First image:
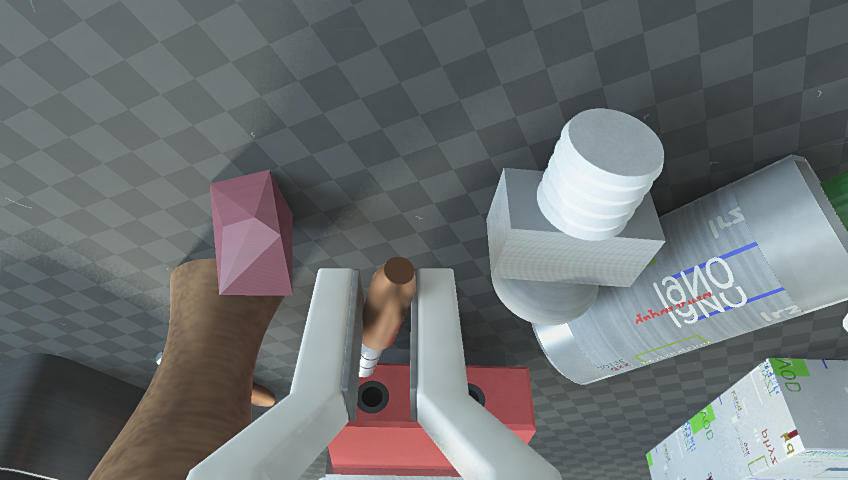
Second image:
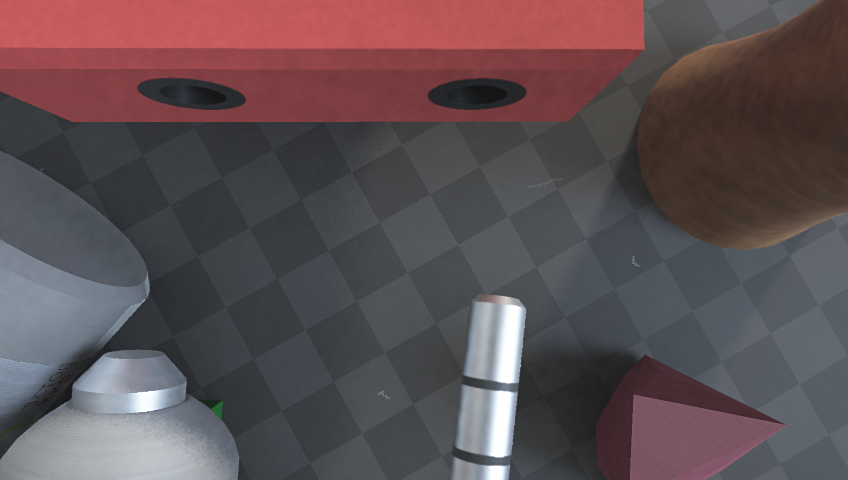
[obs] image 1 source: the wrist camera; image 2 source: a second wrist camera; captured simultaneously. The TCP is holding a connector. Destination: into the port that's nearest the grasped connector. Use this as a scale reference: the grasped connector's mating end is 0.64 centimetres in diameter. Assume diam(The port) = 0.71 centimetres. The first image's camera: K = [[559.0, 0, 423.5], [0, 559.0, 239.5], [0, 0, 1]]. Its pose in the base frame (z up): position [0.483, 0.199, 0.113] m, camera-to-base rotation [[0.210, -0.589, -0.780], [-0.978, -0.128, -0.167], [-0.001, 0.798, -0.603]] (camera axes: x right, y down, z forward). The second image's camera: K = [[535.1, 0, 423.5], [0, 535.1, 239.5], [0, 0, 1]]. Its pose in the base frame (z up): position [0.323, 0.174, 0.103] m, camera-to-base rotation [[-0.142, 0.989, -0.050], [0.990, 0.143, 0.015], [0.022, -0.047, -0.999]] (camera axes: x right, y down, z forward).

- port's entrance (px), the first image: (372, 396)
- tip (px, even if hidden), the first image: (363, 367)
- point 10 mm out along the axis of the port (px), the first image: (371, 385)
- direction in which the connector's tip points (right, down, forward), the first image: [-0.20, 0.50, 0.84]
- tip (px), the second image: (498, 297)
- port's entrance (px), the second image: (476, 95)
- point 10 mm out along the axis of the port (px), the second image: (477, 181)
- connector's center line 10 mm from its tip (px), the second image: (488, 387)
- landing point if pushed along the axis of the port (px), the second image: (496, 94)
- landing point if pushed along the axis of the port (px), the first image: (365, 397)
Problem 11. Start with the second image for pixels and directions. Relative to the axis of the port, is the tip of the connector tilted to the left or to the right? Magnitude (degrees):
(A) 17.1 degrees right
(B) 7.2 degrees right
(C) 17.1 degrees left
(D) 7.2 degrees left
B
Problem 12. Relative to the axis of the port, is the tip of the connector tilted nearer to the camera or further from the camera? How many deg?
7.4 degrees further
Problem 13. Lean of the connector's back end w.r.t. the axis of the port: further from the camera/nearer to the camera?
nearer
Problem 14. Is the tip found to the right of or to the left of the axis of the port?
right
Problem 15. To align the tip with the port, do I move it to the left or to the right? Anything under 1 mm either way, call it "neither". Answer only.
left
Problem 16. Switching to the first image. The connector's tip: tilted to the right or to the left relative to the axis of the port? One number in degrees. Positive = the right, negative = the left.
-7.5
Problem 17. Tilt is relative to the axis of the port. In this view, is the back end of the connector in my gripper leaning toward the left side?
No
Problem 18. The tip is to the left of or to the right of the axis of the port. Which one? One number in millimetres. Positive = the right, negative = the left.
-2.2
